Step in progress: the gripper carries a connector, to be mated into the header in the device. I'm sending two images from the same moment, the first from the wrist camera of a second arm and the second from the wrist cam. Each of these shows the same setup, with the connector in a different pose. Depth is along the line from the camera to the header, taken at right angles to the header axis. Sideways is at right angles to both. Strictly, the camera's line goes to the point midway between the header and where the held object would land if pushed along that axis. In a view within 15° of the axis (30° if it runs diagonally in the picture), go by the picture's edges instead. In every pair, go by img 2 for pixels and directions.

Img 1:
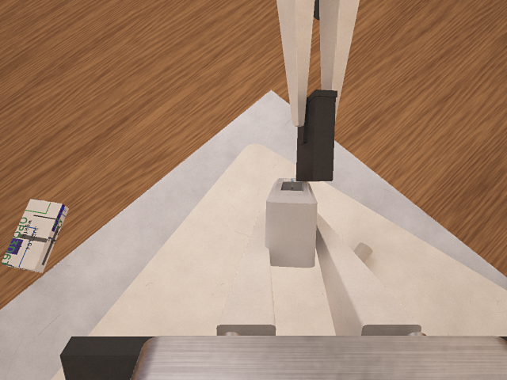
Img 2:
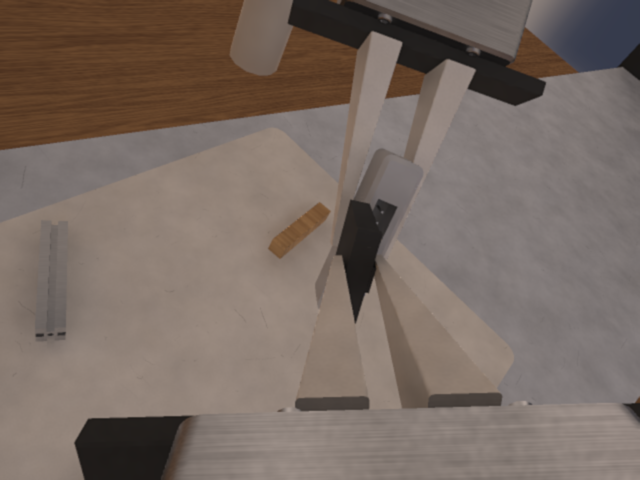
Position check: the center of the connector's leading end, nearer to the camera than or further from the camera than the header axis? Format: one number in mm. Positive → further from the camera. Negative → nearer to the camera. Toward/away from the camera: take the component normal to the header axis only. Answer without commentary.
-4.1
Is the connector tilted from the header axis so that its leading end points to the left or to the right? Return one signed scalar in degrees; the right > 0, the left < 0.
5
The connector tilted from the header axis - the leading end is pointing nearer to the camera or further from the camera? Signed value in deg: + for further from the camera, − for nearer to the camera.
-4
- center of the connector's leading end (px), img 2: (349, 239)
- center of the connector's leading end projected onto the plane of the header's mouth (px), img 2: (348, 238)
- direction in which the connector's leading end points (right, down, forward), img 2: [-0.02, -0.39, 0.92]

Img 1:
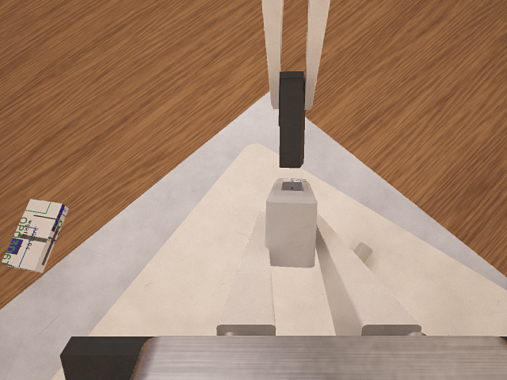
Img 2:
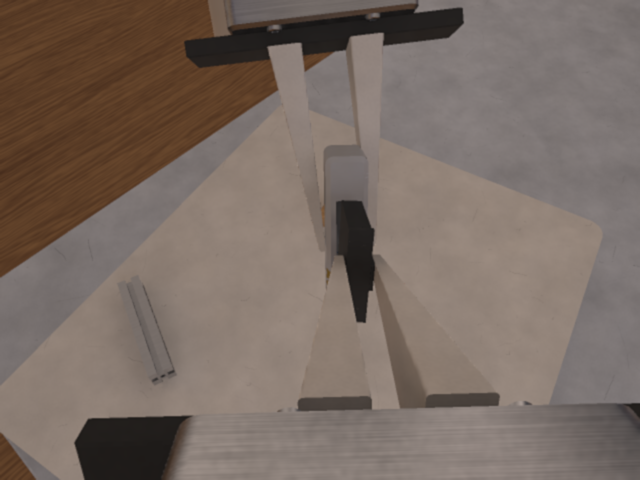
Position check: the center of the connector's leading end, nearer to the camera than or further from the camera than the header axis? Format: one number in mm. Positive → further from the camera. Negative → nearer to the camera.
-3.0
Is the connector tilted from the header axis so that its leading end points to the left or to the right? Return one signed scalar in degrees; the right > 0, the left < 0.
-1
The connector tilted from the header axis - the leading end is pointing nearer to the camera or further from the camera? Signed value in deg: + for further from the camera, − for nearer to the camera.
0
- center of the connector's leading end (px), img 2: (348, 239)
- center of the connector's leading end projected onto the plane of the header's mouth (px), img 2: (347, 231)
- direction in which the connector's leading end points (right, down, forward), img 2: [-0.04, -0.39, 0.92]

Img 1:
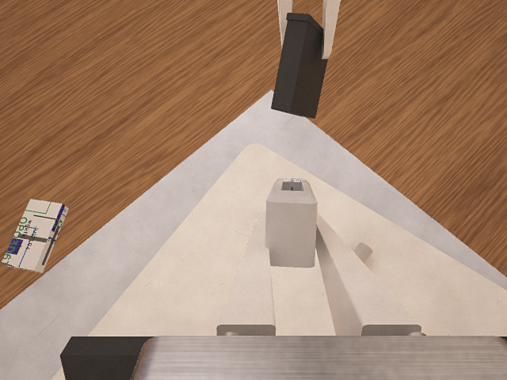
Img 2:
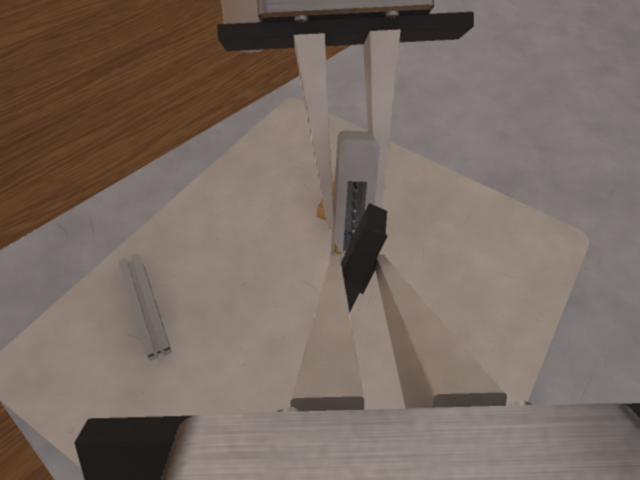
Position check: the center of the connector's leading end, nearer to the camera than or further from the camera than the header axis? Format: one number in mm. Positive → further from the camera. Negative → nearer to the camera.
0.1
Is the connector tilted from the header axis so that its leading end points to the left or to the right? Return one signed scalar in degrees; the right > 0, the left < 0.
8
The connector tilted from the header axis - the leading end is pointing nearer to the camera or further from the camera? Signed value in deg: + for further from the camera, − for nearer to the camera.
5
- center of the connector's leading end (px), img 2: (360, 242)
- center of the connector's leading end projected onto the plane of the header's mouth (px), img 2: (354, 217)
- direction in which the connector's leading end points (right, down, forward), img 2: [0.14, -0.33, 0.93]

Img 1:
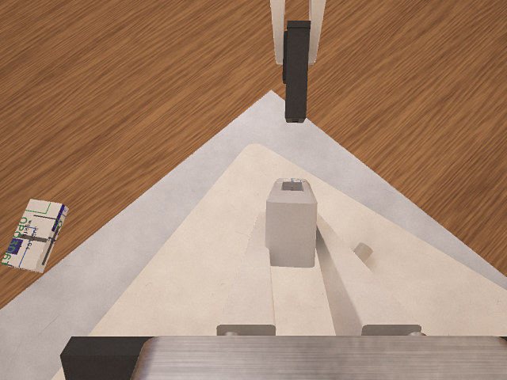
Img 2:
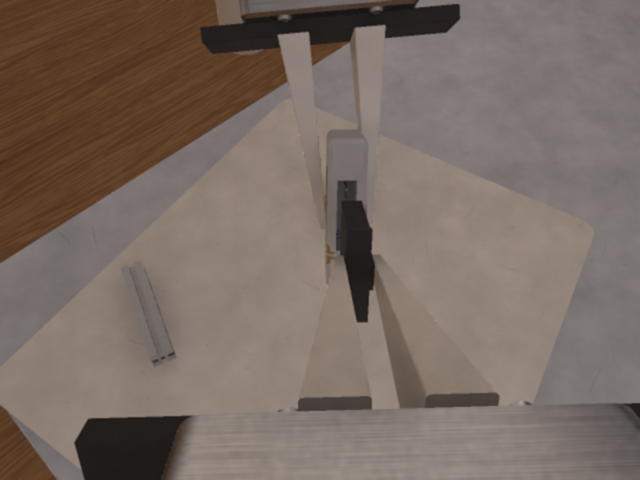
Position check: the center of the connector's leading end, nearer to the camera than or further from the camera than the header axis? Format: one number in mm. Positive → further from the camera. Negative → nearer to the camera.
0.0
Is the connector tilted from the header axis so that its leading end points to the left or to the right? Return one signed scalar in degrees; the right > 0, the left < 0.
0
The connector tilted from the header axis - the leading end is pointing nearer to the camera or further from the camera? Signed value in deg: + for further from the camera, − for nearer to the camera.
0
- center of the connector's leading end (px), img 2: (350, 239)
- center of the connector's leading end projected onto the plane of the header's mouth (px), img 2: (345, 216)
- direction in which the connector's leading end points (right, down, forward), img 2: [-0.02, -0.39, 0.92]

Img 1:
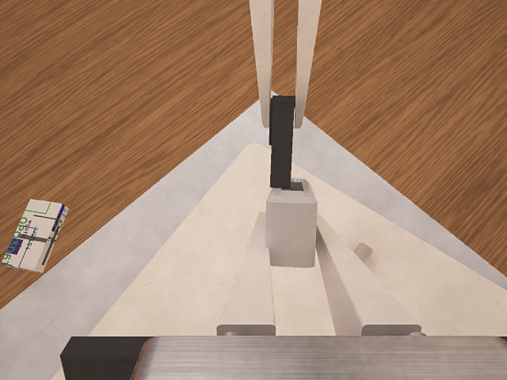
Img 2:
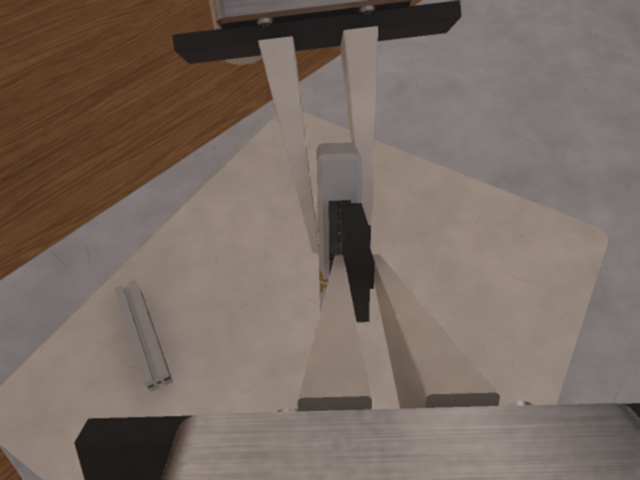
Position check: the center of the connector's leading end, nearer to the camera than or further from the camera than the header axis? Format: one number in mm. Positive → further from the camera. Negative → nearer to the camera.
1.0
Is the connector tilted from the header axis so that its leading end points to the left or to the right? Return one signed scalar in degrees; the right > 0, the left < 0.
0
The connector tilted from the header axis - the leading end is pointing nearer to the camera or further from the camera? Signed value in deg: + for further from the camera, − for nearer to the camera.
3
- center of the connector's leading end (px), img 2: (351, 242)
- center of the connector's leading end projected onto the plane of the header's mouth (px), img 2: (351, 241)
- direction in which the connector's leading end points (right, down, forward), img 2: [0.00, -0.33, 0.94]
